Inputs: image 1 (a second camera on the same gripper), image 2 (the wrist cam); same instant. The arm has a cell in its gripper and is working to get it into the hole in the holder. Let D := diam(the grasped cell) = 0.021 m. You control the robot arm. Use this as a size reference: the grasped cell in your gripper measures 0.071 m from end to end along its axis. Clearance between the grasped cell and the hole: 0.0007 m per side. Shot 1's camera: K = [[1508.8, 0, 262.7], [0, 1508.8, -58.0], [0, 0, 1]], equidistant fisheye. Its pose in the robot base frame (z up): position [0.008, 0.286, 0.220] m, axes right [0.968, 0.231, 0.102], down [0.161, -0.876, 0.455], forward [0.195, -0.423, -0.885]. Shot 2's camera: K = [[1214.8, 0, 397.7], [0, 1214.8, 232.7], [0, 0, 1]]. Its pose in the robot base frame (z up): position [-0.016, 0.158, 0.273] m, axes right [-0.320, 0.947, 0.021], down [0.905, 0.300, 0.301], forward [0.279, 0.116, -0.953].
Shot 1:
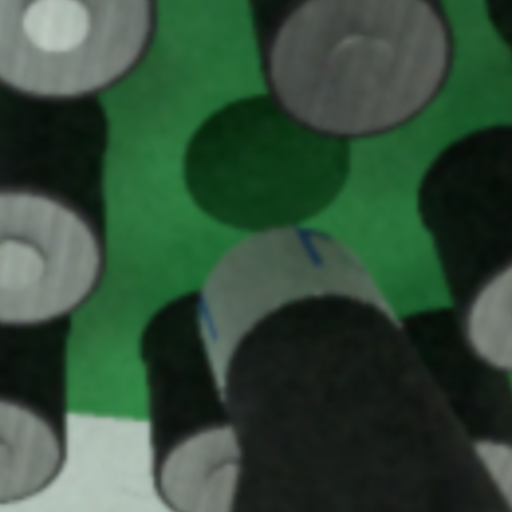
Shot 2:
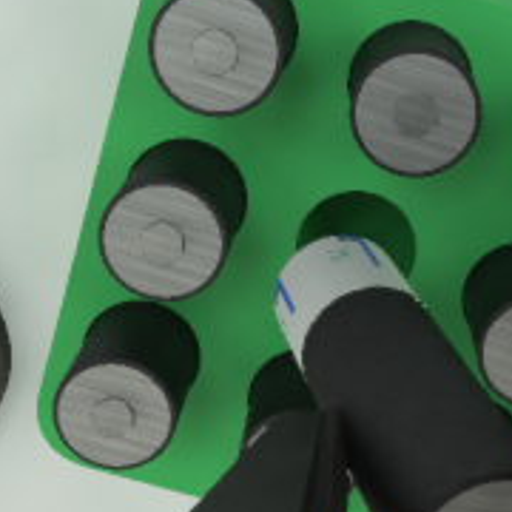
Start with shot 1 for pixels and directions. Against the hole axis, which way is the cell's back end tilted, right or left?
Right
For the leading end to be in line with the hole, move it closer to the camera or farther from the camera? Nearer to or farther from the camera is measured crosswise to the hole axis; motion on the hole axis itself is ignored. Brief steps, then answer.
Shot 1: leading end at (286, 307), hole at (267, 165)
Shot 2: leading end at (336, 293), hole at (356, 249)
Let g be the gap along the axis, d the offset away from shot 1's camera, and s the offset to the right in shot 1
s ≈ -0.8 mm
In shot 1 it looks 17.2 mm out along the axis: 0.59 g + 0.81 d = 17.2
In shot 2 it looks -3.0 mm across the axis (right is positive): -1.0 d + 0.1 s = -3.0
Solving: g = 25.1 mm, d = 2.9 mm
So: Closer
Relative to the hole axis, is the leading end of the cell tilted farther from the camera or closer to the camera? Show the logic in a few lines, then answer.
Leading end at (286, 307)
10 mm back along its center line: (302, 343)
If it were straight, that would be at (296, 364)
The difference has a component of 17.1 px closer to the camera
At about 6.34 px/mm, that's 17.1 / 6.34 = 2.7 mm
Its back end leans asin(2.7 / 10) = 16° that way, so its leading end points farther from the camera
So: Farther
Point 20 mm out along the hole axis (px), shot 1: (284, 260)
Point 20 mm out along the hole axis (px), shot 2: (354, 286)
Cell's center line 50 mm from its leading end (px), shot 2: (433, 457)
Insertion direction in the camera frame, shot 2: [-0.02, -0.30, 0.95]
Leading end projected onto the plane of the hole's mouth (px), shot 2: (339, 245)
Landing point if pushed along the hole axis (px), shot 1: (264, 183)
